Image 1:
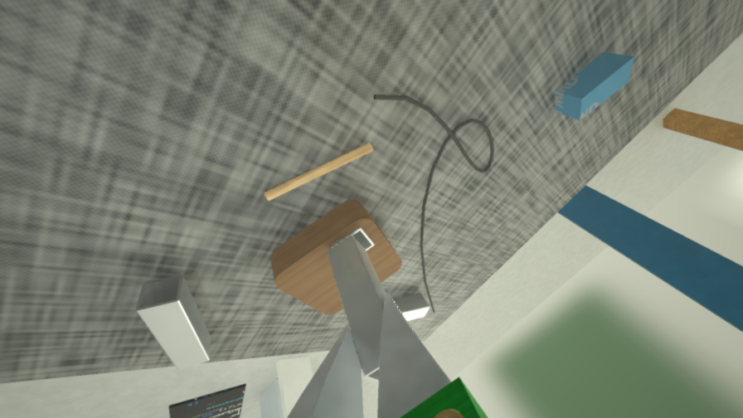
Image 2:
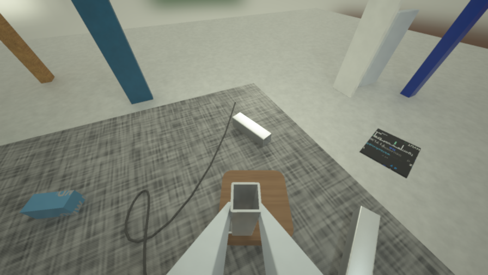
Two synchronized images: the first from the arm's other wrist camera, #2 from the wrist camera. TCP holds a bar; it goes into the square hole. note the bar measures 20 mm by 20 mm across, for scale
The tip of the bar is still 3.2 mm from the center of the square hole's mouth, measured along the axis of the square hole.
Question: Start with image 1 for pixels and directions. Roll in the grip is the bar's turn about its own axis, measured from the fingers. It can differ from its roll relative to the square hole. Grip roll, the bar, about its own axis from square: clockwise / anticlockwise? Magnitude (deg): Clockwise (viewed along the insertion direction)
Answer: Anticlockwise, 1°

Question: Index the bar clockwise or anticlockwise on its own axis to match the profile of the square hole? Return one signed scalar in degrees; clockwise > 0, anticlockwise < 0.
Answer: +1

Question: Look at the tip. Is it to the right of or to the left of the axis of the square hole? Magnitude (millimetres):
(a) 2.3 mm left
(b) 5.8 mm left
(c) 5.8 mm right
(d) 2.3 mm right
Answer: b

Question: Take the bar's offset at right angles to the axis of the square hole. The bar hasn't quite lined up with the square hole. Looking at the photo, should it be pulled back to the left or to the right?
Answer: It should be pulled back to the right.

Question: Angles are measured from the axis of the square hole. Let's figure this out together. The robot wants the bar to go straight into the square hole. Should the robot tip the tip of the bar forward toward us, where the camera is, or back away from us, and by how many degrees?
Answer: Forward toward us, 3 degrees.

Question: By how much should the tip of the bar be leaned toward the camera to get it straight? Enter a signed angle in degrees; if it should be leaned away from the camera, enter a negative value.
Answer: 3°

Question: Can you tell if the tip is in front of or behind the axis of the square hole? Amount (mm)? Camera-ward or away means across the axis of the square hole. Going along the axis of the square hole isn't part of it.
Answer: In front, 3.3 mm

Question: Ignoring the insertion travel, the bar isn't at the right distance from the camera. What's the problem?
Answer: It's too close to the camera.

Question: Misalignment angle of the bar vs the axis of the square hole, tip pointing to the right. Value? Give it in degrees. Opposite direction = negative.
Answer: +3

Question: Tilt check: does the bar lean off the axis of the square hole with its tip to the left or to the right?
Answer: Right
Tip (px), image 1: [346, 251]
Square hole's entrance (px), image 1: [354, 246]
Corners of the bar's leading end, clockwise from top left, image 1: [325, 251], [351, 234], [366, 250], [342, 266]
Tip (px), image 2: [242, 224]
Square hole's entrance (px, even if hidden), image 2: [237, 220]
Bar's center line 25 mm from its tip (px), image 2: [242, 217]
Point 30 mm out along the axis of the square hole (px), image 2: [236, 209]
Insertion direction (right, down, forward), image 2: [0.00, 0.69, 0.72]
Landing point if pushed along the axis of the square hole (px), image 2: [242, 225]
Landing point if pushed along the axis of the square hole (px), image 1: [345, 247]
